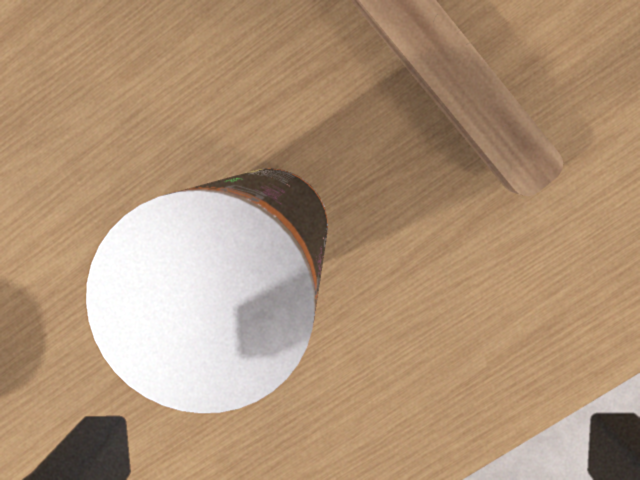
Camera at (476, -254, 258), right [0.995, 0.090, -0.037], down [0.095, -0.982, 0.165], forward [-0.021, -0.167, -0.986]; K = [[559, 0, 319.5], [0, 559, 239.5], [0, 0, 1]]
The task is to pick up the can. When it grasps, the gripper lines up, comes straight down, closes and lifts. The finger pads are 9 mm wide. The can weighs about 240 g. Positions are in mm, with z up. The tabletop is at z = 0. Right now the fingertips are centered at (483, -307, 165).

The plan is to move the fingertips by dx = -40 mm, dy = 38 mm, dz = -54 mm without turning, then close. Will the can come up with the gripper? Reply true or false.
false

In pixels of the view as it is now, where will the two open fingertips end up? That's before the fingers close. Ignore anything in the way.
(63, 193) and (370, 186)

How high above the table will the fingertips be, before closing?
111 mm

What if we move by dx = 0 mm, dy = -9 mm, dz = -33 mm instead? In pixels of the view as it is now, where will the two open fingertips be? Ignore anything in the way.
(178, 409) and (520, 407)

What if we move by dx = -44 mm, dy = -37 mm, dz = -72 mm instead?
(73, 418) and (328, 416)
